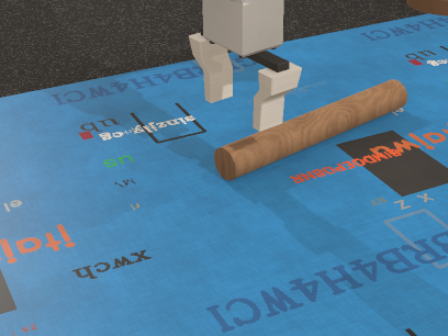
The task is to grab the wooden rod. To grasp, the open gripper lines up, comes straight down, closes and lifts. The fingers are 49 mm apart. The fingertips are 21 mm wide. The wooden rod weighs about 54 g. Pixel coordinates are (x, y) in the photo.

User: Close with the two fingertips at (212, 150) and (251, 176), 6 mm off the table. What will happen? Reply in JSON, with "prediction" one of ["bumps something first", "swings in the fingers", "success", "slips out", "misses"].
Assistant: {"prediction": "success"}
